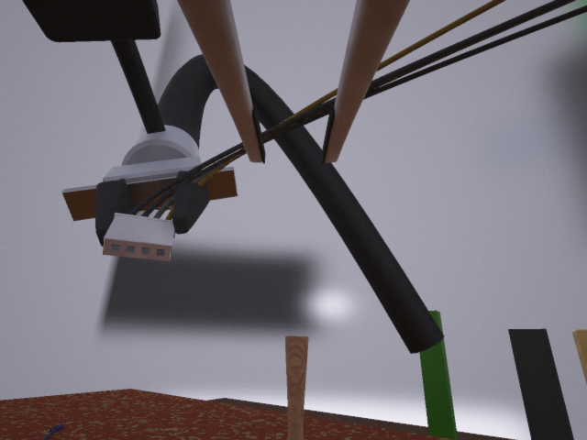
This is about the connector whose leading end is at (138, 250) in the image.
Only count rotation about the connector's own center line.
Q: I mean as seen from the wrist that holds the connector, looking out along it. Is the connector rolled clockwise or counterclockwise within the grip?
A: Counterclockwise
